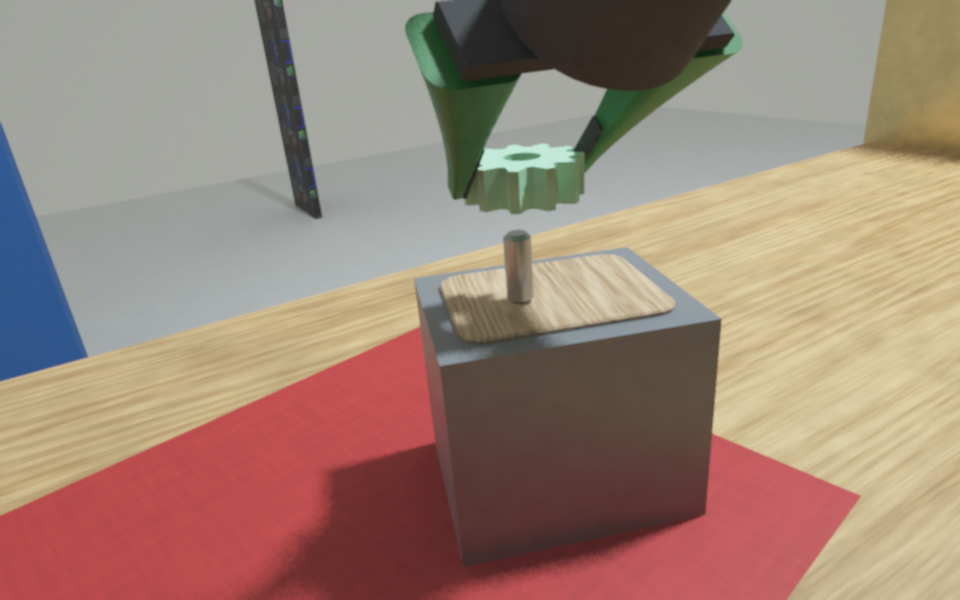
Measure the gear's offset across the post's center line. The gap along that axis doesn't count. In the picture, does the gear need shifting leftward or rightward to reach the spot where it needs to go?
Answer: It needs shifting leftward.

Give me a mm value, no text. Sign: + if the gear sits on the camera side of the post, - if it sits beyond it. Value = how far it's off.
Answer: 2.0
